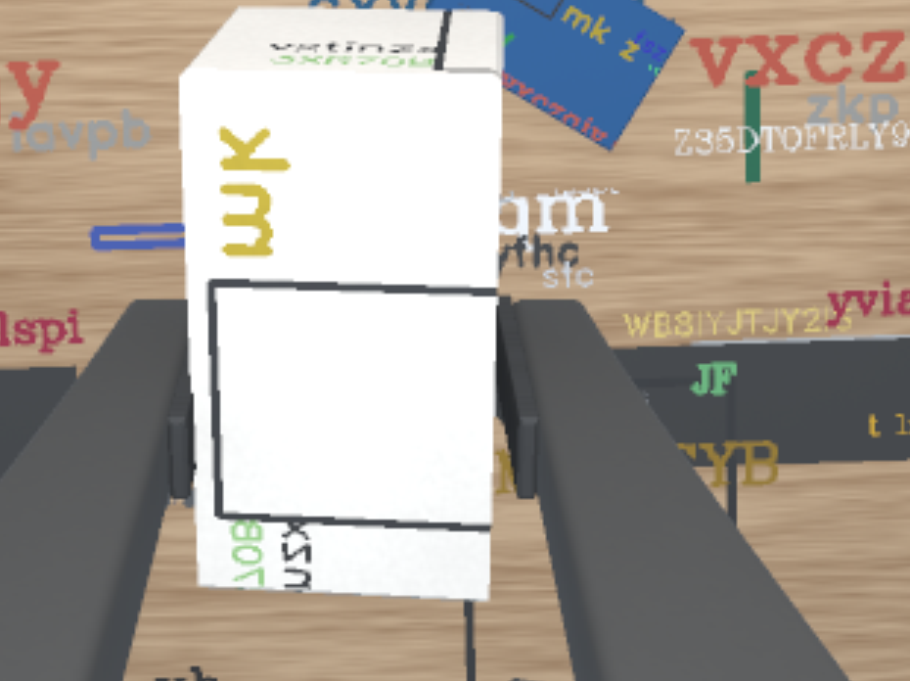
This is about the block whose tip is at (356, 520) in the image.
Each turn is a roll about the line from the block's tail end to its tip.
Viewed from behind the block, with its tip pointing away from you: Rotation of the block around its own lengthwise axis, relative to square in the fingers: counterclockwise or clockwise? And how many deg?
5 degrees clockwise
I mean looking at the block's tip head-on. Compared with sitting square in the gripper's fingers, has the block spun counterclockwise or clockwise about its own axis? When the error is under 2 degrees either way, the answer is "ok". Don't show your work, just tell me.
Counterclockwise
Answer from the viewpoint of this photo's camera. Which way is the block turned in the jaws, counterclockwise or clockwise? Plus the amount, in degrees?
5 degrees clockwise
